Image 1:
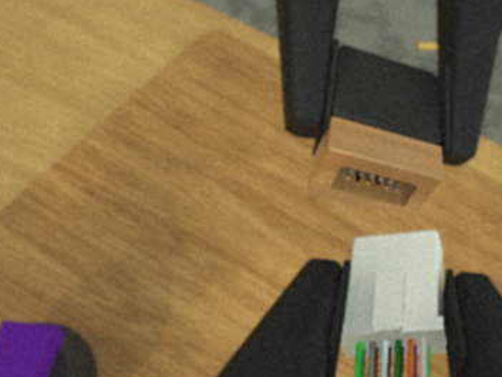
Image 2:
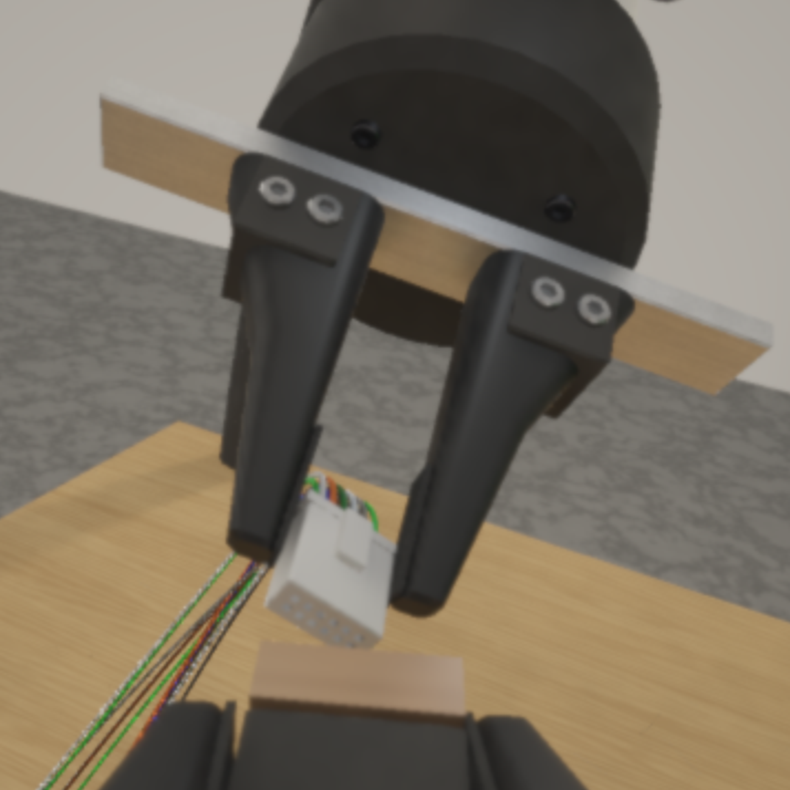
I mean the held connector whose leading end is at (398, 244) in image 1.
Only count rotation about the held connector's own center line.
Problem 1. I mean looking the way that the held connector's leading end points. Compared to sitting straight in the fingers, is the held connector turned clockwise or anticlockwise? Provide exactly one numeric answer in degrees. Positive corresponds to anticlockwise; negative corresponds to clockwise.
17
